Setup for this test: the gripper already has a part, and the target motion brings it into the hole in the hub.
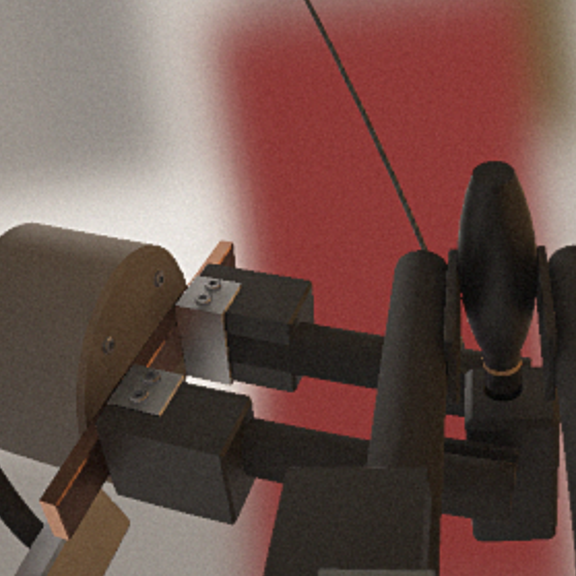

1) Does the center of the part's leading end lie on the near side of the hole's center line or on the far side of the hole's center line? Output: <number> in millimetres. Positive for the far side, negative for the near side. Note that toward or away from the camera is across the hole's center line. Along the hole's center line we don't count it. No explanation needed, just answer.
-2.7
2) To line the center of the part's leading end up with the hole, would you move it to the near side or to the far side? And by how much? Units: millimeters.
2.7 mm to the far side
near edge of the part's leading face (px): (503, 394)
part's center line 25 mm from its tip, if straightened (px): (500, 307)
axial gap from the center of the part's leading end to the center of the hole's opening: 5.0 mm
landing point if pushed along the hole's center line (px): (503, 394)
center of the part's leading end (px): (503, 380)
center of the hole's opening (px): (503, 387)
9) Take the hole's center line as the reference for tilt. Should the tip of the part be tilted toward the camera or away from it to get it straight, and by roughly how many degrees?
Toward the camera, 8°
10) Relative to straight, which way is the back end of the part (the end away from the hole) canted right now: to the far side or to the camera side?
Camera side
